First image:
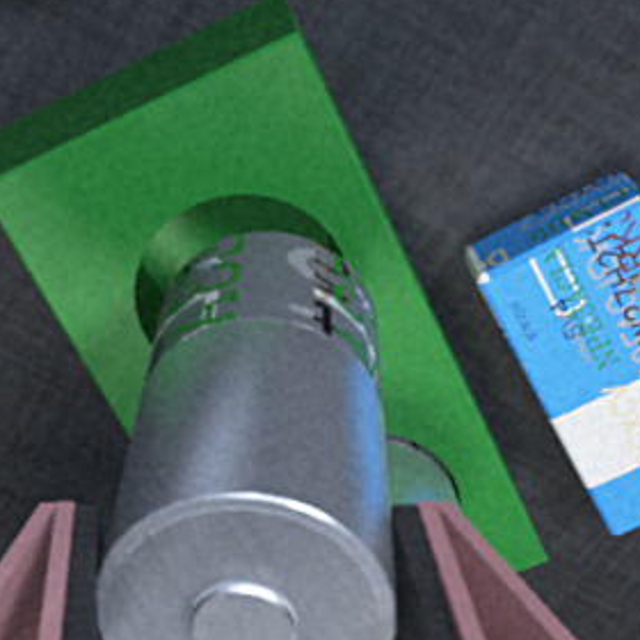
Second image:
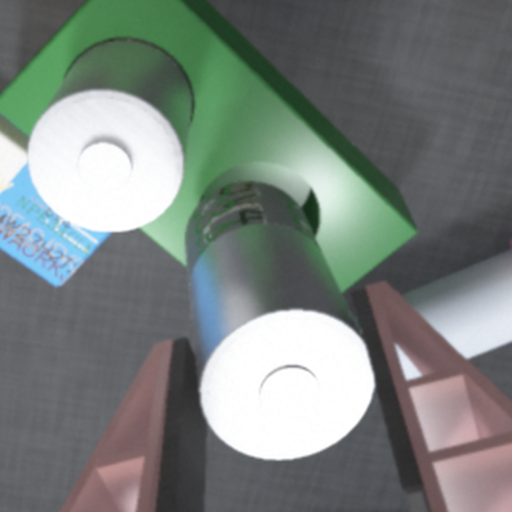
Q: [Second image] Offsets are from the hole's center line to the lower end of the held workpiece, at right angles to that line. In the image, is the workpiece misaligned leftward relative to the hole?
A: Yes
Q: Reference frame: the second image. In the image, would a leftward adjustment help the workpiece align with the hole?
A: No
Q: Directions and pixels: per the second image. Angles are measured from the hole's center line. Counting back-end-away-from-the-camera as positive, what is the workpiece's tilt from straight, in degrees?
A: -4 degrees
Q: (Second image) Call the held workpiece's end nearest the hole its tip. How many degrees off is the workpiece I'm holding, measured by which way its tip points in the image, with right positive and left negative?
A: -6°
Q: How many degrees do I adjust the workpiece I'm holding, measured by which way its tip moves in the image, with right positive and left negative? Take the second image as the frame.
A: 6°
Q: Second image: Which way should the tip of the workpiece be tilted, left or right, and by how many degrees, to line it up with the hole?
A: Right, 6 degrees
